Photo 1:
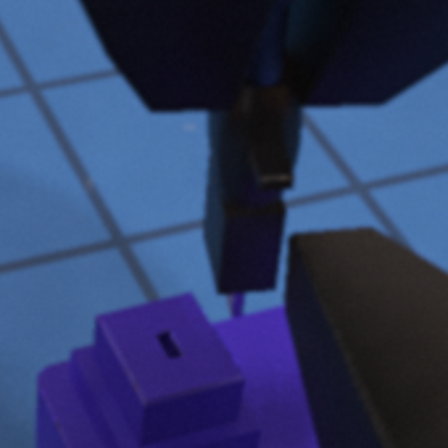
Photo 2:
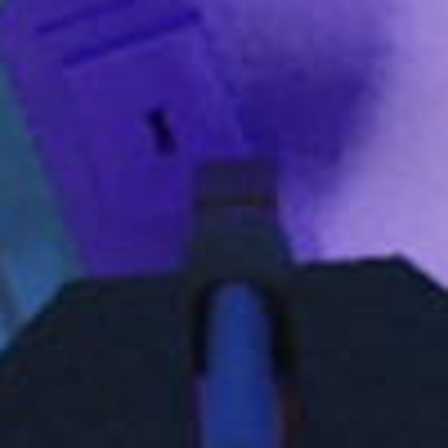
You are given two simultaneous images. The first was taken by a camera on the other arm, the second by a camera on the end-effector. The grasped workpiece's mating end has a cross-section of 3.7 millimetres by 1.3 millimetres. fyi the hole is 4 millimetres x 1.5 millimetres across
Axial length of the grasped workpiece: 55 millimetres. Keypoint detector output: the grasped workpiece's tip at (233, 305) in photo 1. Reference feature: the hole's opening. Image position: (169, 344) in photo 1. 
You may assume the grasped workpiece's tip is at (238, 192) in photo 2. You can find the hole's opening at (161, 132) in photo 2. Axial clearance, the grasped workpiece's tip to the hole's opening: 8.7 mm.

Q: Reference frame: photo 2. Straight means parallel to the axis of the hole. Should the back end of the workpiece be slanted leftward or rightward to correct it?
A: It should be slanted rightward.

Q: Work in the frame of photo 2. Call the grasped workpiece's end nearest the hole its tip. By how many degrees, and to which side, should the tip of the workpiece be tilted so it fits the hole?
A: 2° to the left

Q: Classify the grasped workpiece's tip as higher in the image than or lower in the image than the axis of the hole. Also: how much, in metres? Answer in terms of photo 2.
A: 0.003 m lower

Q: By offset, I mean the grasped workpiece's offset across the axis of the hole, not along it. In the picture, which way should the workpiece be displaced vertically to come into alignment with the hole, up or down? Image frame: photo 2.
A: Up

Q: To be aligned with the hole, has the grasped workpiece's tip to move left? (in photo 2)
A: Yes

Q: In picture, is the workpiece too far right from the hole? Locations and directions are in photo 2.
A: Yes

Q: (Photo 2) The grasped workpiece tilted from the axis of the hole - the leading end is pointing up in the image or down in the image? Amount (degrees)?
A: 1° up
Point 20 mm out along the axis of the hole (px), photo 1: (185, 206)
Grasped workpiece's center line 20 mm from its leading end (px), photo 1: (250, 156)
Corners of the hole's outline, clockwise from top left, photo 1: (155, 333), (168, 330), (182, 354), (170, 358)
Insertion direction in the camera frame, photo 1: [-0.05, 0.69, 0.72]
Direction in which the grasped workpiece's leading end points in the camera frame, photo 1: [-0.01, 0.68, 0.73]
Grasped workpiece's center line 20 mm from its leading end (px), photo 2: (238, 277)
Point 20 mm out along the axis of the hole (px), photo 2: (162, 201)
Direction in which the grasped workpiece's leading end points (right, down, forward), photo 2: [-0.04, -0.39, 0.92]
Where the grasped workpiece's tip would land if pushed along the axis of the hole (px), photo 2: (234, 163)
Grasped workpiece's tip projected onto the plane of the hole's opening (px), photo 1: (224, 361)
